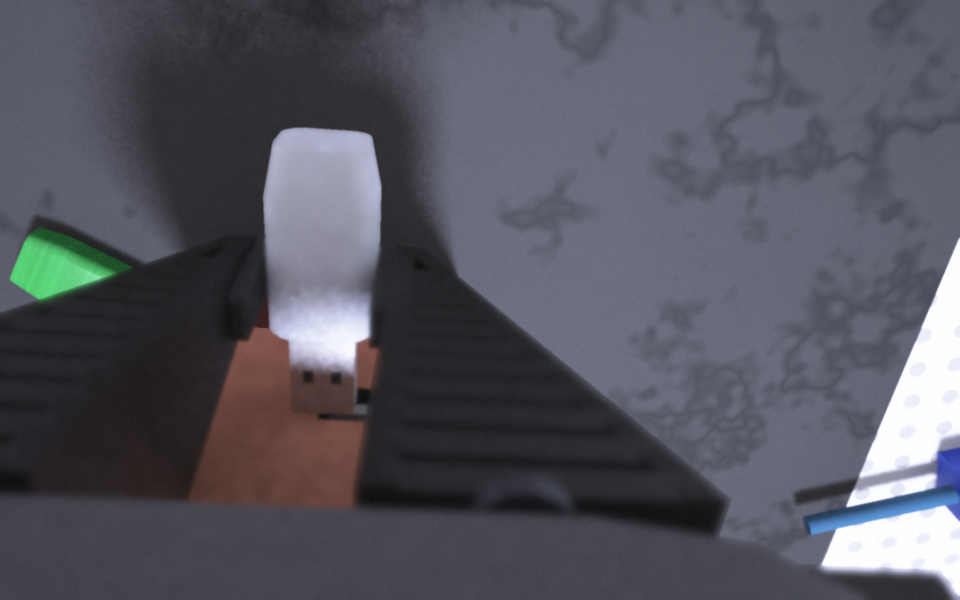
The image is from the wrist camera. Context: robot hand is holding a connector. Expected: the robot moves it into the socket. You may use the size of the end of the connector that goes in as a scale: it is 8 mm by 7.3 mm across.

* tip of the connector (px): (326, 399)
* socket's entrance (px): (353, 403)
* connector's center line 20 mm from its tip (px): (325, 262)
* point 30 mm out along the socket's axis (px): (358, 189)
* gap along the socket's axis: 0.2 mm
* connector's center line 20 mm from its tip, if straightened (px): (326, 262)
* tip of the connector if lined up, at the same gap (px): (353, 402)
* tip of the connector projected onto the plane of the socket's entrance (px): (326, 400)
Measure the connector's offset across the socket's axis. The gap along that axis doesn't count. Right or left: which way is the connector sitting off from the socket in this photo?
left
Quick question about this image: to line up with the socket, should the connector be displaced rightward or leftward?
It should be displaced rightward.
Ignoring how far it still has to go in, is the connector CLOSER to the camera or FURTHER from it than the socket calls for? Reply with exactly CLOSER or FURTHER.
FURTHER
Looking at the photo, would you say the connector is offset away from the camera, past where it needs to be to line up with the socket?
Yes
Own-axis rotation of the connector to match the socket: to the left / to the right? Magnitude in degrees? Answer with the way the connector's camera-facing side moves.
0°
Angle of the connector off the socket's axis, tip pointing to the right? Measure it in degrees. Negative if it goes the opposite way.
1
